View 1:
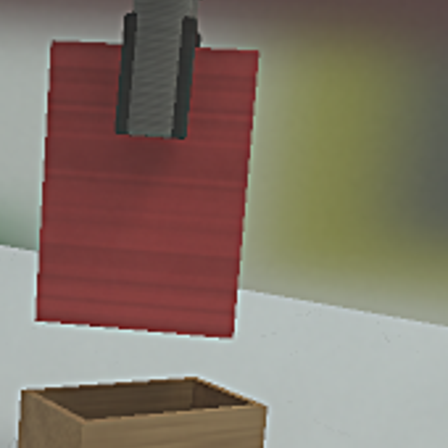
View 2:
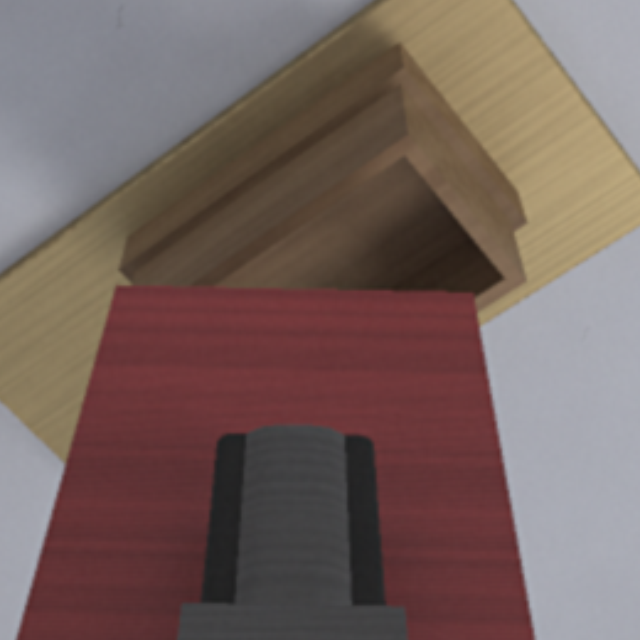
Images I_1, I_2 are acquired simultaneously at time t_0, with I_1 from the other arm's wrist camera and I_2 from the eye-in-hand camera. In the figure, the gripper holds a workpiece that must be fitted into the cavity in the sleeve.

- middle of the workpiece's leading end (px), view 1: (136, 321)
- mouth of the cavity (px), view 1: (144, 398)
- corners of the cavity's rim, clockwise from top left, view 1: (33, 391), (193, 379), (254, 404), (86, 420)
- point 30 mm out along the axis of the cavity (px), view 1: (154, 283)
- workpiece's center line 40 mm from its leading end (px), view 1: (148, 165)
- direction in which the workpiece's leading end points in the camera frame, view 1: [-0.06, 0.98, 0.17]
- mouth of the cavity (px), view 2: (320, 307)
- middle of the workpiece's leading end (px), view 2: (293, 361)
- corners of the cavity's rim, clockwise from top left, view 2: (140, 336), (404, 155), (505, 278), (245, 445)
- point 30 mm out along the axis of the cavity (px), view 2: (320, 421)
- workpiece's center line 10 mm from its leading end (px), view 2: (291, 402)
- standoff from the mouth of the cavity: 19.4 mm
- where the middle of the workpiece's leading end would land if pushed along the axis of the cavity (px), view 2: (295, 292)
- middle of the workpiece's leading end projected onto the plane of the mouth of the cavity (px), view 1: (130, 393)

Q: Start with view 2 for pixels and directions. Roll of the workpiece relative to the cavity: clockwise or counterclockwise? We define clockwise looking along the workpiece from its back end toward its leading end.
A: clockwise

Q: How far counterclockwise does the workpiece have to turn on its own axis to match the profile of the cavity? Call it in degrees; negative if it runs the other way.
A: 39

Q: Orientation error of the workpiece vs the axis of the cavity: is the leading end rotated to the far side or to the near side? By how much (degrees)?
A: 0 degrees

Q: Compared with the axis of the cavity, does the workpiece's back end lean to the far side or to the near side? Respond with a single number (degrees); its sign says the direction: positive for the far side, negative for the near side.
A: 0

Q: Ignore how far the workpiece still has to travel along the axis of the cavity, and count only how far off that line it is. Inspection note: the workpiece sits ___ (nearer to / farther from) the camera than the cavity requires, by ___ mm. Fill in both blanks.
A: Nearer to, 2.7 mm

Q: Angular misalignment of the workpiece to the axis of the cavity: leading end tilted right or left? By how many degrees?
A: right, 1 degree
